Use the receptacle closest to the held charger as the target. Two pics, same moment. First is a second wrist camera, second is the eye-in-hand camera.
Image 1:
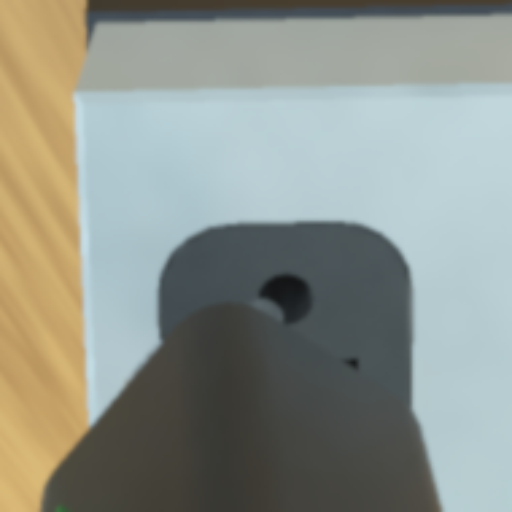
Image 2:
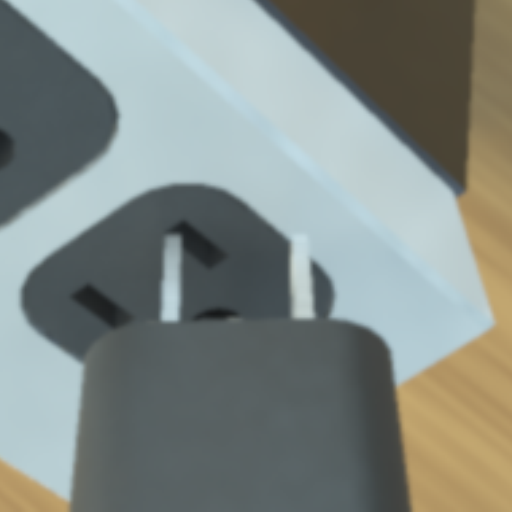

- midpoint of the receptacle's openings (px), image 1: [286, 349]
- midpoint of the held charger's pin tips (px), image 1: [225, 356]
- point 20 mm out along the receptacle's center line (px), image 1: [290, 472]
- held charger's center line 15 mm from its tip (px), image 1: [231, 456]
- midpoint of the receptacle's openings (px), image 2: [180, 300]
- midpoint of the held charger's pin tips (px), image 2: [235, 290]
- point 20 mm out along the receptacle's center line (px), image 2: [194, 470]
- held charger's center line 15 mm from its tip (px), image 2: [237, 415]
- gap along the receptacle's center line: 0.002 m
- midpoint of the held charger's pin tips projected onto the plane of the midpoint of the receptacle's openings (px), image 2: [233, 272]
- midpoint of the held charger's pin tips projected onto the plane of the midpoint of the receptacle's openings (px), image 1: [225, 344]
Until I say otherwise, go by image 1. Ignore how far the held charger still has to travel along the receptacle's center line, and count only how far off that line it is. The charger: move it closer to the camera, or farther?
Farther
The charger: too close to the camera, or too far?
Too close
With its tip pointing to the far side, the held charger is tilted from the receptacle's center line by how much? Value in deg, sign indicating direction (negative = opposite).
-3
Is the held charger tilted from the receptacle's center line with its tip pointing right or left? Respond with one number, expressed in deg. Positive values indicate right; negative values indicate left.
-4
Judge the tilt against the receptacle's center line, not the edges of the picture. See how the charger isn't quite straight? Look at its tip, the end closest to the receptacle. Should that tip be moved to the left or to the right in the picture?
Right
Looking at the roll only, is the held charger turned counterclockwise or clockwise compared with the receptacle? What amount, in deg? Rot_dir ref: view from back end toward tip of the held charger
39 deg clockwise
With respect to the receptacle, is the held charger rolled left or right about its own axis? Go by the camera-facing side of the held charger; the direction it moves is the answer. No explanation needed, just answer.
right
